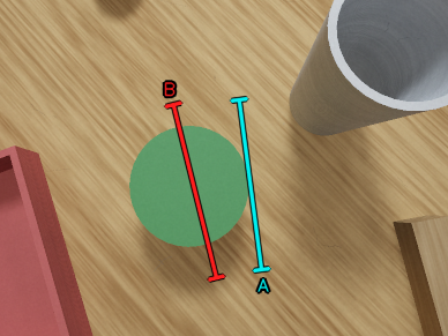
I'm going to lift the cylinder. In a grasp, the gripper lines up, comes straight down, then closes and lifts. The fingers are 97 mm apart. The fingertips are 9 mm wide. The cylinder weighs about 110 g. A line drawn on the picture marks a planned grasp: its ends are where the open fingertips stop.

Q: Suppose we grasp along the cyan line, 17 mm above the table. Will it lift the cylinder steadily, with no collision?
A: No
